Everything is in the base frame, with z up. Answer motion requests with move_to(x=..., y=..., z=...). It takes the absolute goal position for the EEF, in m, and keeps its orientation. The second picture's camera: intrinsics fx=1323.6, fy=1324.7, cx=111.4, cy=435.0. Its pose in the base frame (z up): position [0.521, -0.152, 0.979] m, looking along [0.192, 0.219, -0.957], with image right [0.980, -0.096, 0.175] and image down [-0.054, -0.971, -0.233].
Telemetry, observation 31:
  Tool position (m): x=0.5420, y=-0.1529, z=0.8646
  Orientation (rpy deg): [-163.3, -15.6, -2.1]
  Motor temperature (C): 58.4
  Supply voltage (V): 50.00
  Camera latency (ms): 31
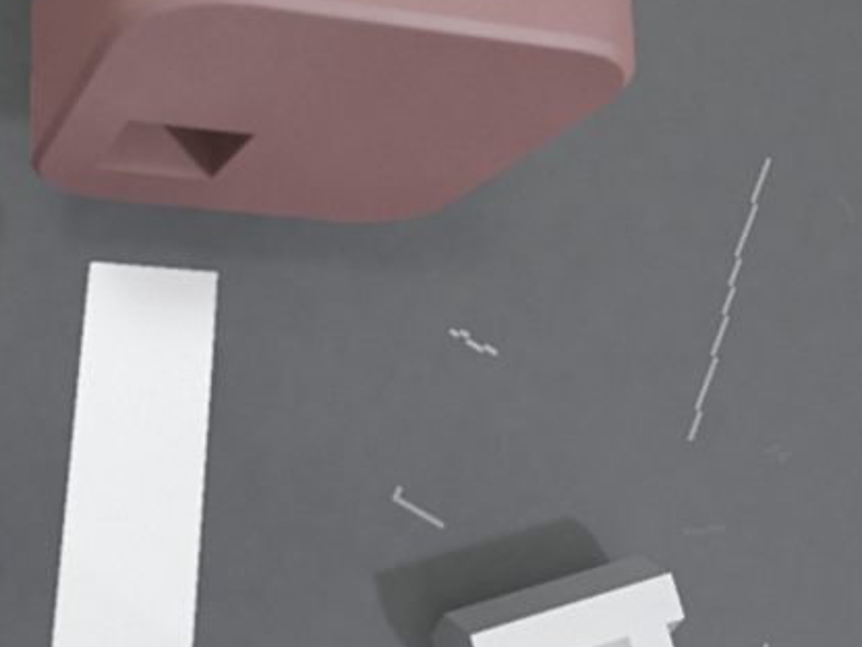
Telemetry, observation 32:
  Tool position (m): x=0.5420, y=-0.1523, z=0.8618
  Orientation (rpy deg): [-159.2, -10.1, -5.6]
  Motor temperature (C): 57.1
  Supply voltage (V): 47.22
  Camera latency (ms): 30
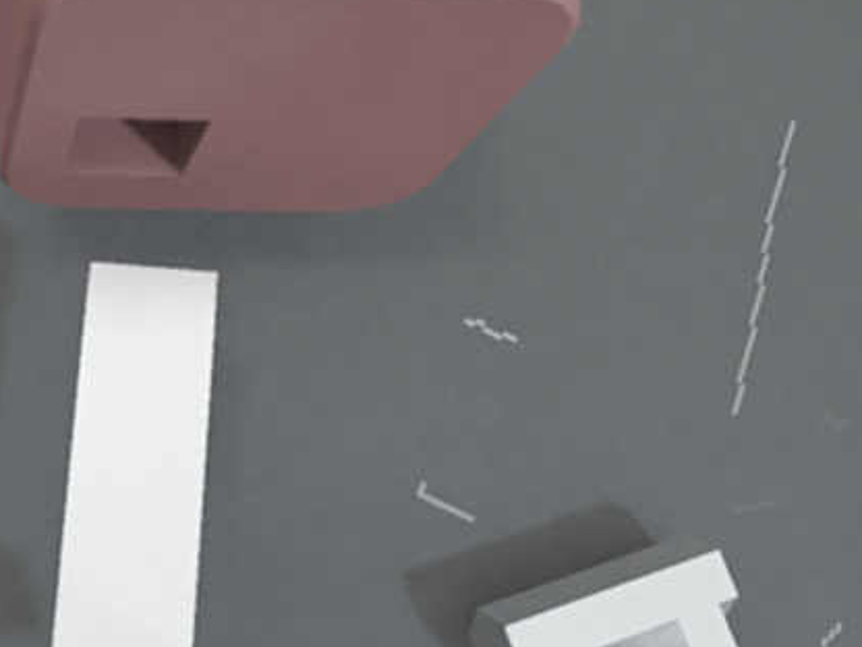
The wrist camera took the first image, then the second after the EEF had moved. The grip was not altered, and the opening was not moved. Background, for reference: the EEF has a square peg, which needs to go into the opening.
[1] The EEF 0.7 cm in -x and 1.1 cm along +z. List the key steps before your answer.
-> Now at x=0.5420, y=-0.1523, z=0.8618
Move by x=-0.0070, y=0.0000, z=0.0110
x: 0.5420 - 0.0070 = 0.5350
y: -0.1523 + 0.0000 = -0.1523
z: 0.8618 + 0.0110 = 0.8728
Final answer: move_to(x=0.5350, y=-0.1523, z=0.8728)
